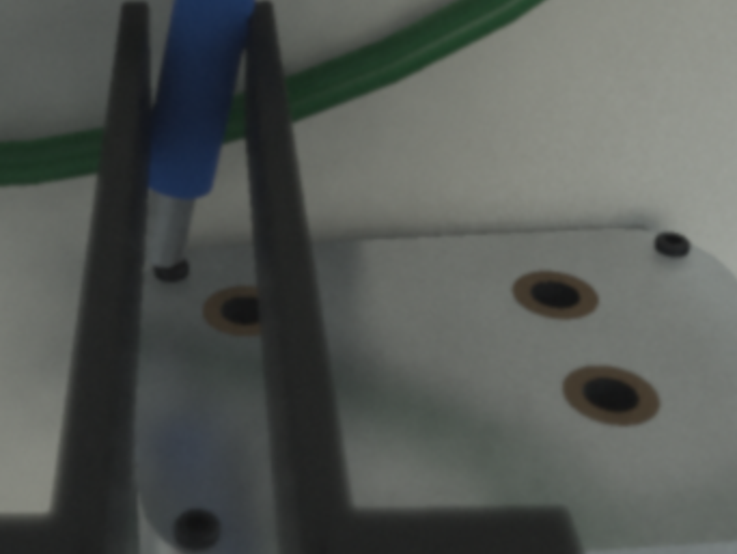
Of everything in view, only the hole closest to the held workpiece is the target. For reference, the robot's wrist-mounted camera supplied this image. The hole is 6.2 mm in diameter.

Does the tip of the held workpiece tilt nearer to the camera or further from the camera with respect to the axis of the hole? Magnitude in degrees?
1° nearer

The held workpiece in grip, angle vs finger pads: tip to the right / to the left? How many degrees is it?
11° left

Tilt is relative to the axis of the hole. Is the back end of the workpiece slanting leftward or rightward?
It slants rightward.

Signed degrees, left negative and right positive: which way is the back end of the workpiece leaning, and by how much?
+11°

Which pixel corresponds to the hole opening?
(245, 310)

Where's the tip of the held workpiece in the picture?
(159, 258)

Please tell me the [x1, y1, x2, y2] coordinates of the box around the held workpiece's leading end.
[144, 250, 175, 267]

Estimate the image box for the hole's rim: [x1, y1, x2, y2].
[220, 295, 270, 325]

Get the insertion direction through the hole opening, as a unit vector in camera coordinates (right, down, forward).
[0.00, 0.88, 0.47]

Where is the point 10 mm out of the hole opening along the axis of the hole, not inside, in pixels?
(246, 241)

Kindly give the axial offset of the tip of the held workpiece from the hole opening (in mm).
7

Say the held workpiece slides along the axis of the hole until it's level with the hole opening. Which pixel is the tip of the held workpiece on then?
(160, 303)

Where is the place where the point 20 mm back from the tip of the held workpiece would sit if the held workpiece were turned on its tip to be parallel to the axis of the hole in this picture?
(156, 111)
